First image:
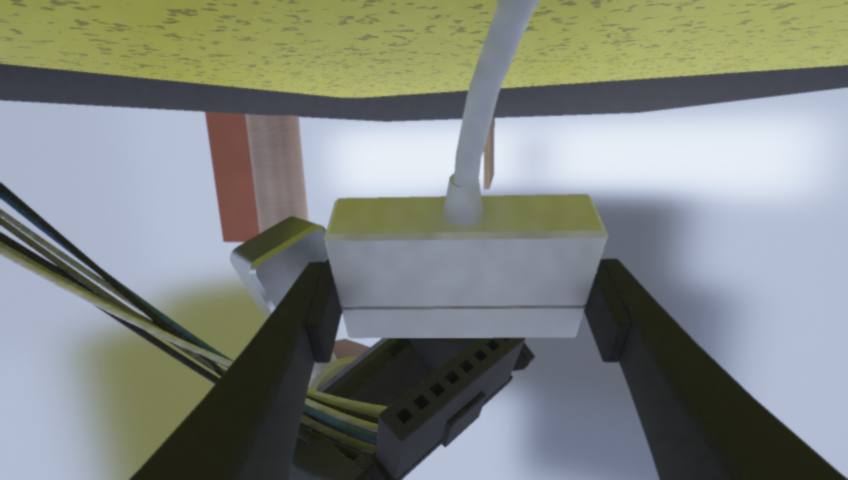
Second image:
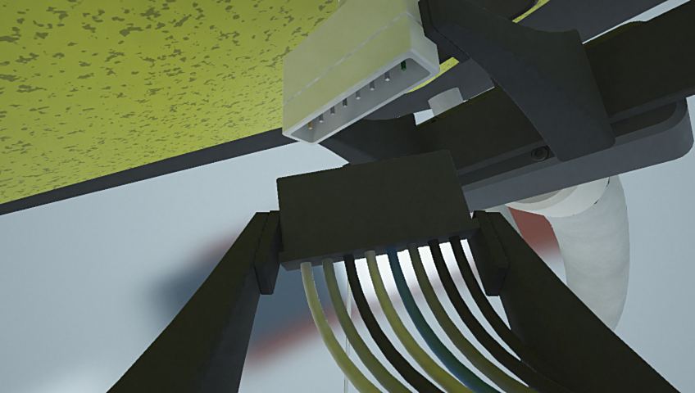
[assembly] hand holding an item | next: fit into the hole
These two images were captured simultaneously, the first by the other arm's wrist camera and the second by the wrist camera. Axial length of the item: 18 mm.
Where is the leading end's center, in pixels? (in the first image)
[459, 371]
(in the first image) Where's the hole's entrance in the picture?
[459, 316]
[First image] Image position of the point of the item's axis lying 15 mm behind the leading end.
[448, 410]
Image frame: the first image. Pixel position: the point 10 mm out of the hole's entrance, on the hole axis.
[458, 348]
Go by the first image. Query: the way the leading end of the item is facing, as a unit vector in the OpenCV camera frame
[0.11, -0.76, -0.64]
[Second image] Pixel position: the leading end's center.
[363, 170]
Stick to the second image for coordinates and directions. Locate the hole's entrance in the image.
[351, 108]
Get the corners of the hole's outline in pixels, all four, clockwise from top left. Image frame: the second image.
[289, 134], [409, 56], [432, 73], [312, 143]
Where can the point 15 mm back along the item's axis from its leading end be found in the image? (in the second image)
[377, 235]
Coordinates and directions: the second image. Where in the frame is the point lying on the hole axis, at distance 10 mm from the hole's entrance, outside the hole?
[354, 148]
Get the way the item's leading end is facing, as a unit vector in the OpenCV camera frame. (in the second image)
[-0.17, -0.90, 0.40]
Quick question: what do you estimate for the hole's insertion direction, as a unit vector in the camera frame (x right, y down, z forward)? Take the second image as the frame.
[-0.05, -0.94, 0.33]
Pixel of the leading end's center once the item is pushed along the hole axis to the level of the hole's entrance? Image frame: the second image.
[359, 112]
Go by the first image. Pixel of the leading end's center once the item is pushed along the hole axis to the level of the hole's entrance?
[461, 327]
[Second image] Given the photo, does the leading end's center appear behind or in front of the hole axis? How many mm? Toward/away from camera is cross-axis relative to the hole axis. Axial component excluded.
behind, 2.0 mm
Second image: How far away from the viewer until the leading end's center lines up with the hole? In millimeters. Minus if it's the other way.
-2.0
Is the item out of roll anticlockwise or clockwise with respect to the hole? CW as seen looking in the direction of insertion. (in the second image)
clockwise
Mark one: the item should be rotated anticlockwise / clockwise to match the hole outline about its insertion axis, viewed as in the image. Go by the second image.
anticlockwise
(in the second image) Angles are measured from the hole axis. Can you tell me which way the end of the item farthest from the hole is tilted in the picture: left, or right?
Right
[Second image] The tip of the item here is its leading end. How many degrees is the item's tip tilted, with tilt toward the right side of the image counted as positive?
-7°
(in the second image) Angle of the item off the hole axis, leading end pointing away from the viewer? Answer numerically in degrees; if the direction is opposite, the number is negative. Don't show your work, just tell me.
4
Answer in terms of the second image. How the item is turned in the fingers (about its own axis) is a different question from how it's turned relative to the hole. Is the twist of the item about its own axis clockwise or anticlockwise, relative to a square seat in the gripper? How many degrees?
anticlockwise, 1°
